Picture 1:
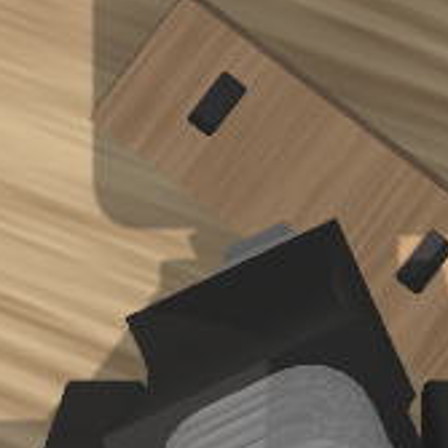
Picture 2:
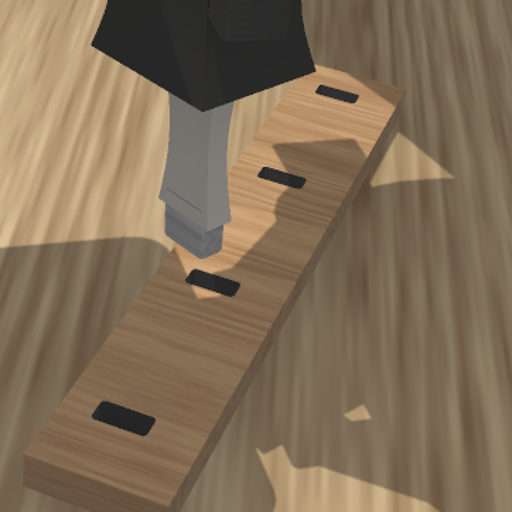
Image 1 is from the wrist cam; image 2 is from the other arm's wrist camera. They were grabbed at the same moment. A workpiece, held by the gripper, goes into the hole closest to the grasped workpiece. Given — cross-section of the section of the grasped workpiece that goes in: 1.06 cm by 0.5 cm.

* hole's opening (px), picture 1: (217, 104)
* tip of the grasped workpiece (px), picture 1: (260, 249)
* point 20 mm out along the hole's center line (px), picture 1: (210, 140)
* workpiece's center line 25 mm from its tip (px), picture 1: (267, 321)
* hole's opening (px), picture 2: (123, 418)
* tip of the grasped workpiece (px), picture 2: (192, 242)
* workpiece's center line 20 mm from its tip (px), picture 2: (198, 140)
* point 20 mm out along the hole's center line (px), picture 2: (130, 334)
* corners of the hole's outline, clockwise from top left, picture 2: (102, 399), (157, 418), (145, 437), (89, 417)
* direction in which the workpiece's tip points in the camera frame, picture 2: [-0.05, 0.79, 0.61]
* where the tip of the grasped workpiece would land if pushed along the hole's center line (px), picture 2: (176, 380)
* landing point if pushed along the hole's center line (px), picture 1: (264, 173)

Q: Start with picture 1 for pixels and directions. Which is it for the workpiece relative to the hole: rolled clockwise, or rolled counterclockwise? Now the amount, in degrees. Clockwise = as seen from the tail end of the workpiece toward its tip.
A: 28° clockwise

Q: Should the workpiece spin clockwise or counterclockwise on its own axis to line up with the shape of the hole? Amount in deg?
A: 28° counterclockwise

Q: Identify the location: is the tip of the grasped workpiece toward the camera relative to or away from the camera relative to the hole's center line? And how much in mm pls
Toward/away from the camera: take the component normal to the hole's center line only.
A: 11 mm away

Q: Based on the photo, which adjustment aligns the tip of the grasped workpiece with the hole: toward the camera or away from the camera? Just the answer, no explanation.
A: toward

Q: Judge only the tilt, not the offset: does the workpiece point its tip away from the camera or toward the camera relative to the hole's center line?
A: away

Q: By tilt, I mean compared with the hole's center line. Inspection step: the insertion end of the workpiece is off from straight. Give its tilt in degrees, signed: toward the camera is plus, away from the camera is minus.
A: -3°

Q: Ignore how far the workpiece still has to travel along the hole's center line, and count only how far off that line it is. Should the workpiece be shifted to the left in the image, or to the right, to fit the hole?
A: It should be shifted to the left.

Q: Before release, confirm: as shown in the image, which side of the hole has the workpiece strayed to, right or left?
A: Right

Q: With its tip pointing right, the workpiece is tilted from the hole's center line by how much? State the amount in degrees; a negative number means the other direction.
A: -3
